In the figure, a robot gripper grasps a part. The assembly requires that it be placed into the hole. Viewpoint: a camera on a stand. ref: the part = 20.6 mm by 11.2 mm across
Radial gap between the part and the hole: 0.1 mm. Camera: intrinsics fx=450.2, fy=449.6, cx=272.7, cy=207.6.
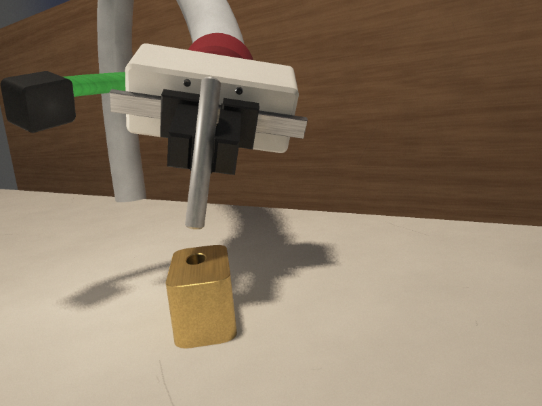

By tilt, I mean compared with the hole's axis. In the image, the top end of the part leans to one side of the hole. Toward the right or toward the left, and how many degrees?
Toward the right, 14°
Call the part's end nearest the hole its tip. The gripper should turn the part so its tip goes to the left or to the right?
So the tip goes to the right.
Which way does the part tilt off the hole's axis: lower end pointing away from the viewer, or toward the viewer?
toward
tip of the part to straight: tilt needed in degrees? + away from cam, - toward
+6°
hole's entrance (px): (195, 258)
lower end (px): (194, 227)
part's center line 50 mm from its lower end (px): (204, 142)
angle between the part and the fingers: 58°
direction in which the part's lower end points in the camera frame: [-0.12, 0.99, 0.06]
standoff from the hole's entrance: 19.1 mm
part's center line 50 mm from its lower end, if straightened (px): (183, 141)
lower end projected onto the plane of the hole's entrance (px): (198, 258)
